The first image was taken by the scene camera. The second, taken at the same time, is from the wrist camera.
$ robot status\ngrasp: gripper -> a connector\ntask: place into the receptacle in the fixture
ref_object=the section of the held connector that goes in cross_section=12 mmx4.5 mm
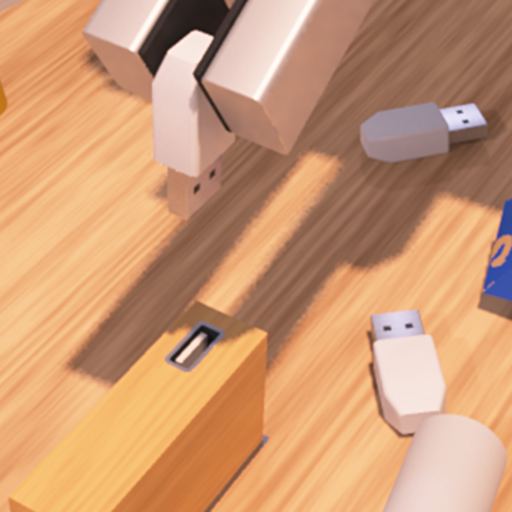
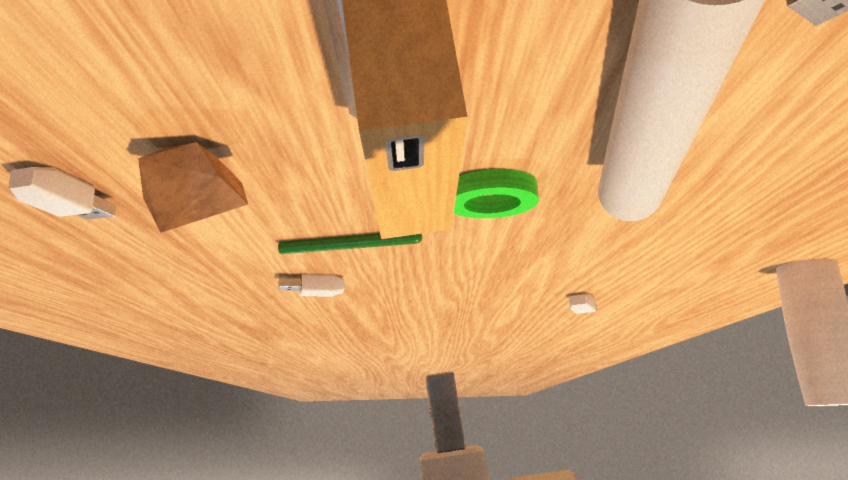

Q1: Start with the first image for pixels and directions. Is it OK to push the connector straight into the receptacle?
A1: Yes. It's lined up and straight, so guide it straight in.
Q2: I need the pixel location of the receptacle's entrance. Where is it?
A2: (194, 346)
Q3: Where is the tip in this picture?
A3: (194, 199)
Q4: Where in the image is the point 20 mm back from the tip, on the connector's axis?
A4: (194, 116)
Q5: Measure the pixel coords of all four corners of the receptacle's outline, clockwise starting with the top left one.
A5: (201, 324), (221, 333), (188, 369), (168, 359)
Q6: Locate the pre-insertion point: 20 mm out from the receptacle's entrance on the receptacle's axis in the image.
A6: (194, 277)
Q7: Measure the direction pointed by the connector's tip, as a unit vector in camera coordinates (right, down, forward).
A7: [-0.05, 0.77, 0.63]
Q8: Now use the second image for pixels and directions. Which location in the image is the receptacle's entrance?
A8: (405, 154)
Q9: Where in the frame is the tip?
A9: (438, 375)
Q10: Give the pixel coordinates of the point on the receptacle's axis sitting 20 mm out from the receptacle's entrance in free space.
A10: (421, 258)
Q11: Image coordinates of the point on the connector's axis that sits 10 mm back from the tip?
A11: (448, 437)
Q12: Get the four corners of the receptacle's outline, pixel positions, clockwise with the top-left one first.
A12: (390, 141), (418, 137), (419, 165), (393, 169)
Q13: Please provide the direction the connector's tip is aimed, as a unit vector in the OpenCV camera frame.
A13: [-0.14, -0.95, 0.26]
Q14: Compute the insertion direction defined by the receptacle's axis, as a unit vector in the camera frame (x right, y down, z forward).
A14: [-0.14, -0.95, 0.26]
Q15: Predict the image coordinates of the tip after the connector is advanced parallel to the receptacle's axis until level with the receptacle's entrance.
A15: (405, 154)
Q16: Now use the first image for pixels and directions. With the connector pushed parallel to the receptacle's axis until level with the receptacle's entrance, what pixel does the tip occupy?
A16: (194, 346)
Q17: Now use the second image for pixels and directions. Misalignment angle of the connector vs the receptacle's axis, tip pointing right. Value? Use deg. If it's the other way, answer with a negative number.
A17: 0
